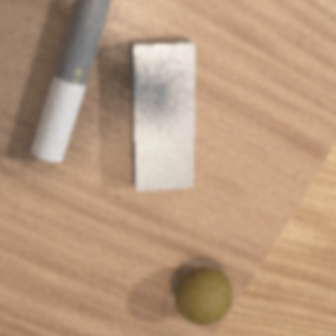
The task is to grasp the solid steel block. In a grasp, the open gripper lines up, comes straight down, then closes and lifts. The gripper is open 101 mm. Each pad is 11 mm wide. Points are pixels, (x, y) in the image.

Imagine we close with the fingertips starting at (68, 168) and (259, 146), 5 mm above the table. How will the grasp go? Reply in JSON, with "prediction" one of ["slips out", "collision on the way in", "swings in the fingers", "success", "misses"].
{"prediction": "success"}
